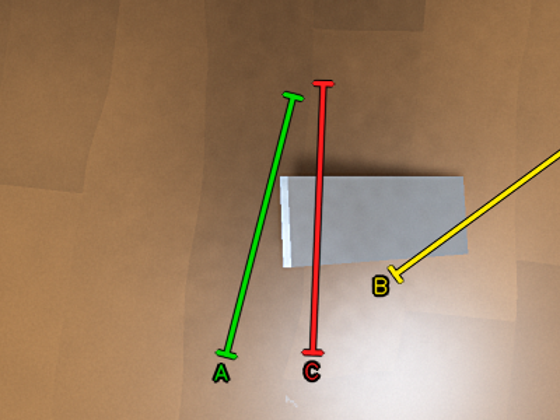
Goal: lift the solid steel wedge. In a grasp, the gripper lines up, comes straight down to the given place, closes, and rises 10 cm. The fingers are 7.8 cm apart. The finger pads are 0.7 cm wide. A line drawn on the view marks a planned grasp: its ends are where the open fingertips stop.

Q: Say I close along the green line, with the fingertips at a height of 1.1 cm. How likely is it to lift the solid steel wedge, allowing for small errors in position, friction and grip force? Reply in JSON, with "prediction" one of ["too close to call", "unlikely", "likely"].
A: {"prediction": "unlikely"}
